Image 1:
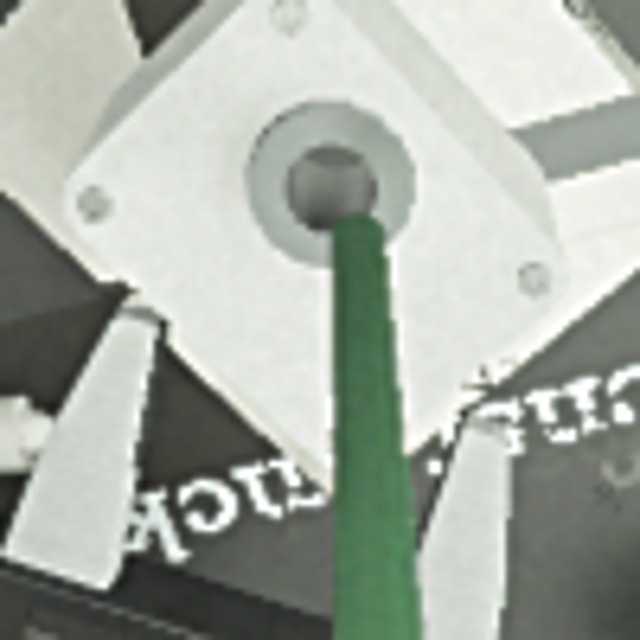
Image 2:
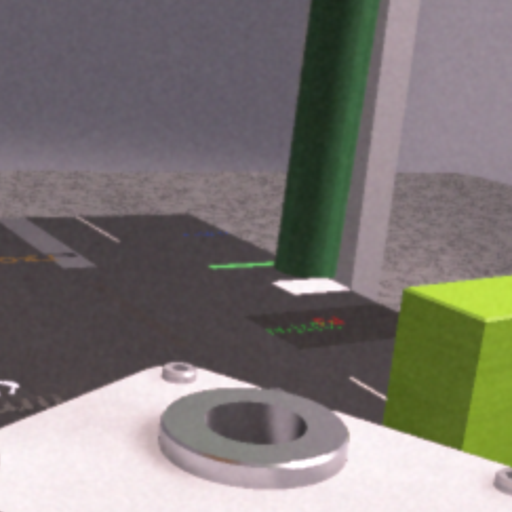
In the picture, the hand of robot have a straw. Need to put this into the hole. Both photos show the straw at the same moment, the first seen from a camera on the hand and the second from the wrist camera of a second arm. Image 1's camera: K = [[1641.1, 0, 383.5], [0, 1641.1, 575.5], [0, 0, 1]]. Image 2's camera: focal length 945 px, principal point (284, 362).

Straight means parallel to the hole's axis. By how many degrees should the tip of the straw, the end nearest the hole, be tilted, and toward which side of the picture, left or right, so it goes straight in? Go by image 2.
2° to the right

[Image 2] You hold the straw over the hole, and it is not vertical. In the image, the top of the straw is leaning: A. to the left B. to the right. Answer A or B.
B

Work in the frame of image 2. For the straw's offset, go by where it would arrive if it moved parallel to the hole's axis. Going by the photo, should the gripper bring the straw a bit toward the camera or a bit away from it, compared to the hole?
A bit toward the camera, 1 mm.

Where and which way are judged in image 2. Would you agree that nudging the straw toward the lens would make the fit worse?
No

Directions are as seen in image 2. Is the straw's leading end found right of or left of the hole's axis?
Right

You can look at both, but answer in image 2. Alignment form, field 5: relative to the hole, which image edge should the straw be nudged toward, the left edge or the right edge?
Left edge

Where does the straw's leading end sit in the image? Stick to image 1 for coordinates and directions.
(358, 240)

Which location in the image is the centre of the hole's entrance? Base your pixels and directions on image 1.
(330, 190)

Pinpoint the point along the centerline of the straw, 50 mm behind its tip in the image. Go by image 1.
(367, 404)

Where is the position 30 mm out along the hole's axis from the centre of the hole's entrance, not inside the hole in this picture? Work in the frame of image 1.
(323, 267)

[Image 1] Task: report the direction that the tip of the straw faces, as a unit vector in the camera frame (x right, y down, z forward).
[-0.03, -0.52, 0.85]

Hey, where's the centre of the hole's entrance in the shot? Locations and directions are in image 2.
(255, 422)

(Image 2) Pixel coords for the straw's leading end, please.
(304, 270)

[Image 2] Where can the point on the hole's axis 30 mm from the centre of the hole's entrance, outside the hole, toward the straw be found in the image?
(279, 189)

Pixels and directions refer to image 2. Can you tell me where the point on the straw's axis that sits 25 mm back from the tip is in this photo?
(336, 58)

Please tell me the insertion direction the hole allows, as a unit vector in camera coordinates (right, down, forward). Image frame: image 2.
[-0.10, 0.93, 0.34]

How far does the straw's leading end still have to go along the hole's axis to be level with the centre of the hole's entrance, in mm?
20 mm

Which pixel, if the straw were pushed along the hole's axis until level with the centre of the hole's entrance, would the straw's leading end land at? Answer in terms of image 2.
(287, 421)

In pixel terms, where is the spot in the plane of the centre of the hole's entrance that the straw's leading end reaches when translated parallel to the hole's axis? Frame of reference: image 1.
(360, 190)

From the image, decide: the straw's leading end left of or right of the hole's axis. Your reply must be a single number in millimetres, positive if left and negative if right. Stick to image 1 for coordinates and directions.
-4

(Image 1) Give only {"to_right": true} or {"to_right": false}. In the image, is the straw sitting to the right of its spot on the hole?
{"to_right": true}
